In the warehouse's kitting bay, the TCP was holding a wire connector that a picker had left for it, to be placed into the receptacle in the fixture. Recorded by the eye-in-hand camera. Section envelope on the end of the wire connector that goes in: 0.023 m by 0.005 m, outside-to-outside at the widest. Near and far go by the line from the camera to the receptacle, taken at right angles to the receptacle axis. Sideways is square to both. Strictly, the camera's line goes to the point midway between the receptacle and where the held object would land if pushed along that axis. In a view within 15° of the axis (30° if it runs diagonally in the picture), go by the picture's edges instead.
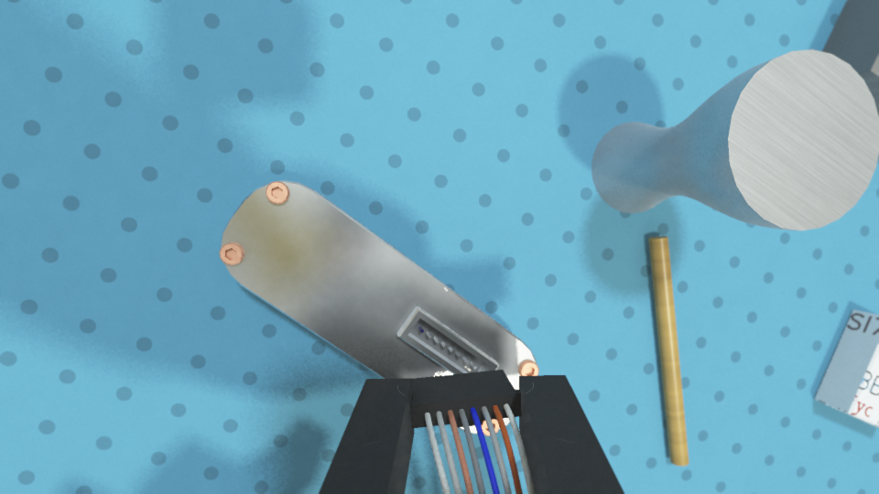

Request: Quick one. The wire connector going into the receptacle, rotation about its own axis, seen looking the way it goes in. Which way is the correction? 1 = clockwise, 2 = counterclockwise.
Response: 1
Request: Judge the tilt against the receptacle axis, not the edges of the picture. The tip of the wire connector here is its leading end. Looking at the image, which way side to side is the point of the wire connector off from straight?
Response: Right
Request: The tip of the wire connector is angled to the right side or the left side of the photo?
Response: It is angled to the right side.
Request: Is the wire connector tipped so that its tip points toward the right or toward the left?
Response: Its tip points toward the right.
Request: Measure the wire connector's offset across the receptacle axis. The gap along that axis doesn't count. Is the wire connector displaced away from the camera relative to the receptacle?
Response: Yes
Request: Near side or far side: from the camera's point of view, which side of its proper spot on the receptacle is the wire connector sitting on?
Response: Far side
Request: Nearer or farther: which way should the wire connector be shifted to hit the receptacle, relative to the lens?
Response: Nearer
